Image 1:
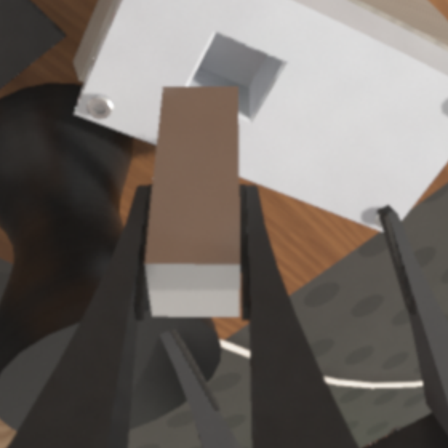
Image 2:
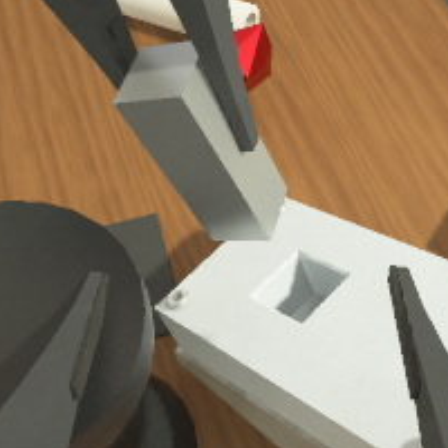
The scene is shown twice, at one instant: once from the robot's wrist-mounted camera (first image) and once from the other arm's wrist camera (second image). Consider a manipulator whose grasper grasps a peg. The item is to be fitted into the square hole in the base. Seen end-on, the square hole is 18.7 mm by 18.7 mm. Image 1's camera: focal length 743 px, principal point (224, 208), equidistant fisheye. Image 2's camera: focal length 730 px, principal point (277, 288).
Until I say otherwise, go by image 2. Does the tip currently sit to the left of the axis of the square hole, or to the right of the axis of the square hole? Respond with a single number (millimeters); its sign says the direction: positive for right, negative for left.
-4.3

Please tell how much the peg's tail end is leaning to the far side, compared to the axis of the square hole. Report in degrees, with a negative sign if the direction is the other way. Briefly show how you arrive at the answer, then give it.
If it were straight, the peg would be seen about 53° from end-on
It's seen about 46° from end-on
Its tail end leans 53 - 46 = 7° to the near side, so its tip points to the far side
Answer: -7

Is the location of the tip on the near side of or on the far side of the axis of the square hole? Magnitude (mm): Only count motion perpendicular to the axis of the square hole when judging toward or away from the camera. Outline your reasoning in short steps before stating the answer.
Image 2: tip at (250, 214), square hole at (299, 285)
Image 1: tip at (201, 115), square hole at (233, 78)
Let g be the gap along the axis, d the offset away from image 2's camera, and s the offset to the right in image 2
s ≈ -4.3 mm
In image 2 it looks 21.4 mm out along the axis: 0.72 g + 0.69 d + 0.01 s = 21.4
In image 1 it looks 8.0 mm out along the axis: 0.49 g - 0.73 d - 0.48 s = 8.0
Solving: g = 22.9 mm, d = 7.2 mm
Answer: Far side, 7.2 mm

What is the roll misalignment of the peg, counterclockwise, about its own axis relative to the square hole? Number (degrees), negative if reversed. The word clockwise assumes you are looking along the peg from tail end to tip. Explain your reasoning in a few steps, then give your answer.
Across its tip, its midline runs from (222, 215) to (279, 214)
Matched to the square hole, that would run from (228, 204) to (273, 225)
So it's rolled about 25° counterclockwise
Answer: +25

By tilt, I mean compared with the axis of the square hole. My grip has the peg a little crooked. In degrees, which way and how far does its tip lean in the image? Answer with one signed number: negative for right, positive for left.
-6°

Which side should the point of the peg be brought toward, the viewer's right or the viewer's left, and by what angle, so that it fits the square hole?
The viewer's left, 6°
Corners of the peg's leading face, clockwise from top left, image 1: (162, 86), (238, 86), (237, 141), (166, 141)
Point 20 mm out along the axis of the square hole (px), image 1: (234, 120)
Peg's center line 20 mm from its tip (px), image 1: (198, 179)
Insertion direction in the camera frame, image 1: [0.00, -0.63, 0.78]
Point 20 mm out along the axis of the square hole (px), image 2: (276, 232)
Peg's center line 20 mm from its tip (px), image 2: (217, 162)
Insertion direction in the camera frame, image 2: [0.30, 0.66, 0.69]
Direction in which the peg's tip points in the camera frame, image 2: [0.35, 0.53, 0.77]
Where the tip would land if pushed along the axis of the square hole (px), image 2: (277, 275)
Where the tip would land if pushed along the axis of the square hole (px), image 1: (203, 66)

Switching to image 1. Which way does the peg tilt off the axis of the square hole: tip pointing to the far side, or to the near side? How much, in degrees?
Near side, 9°
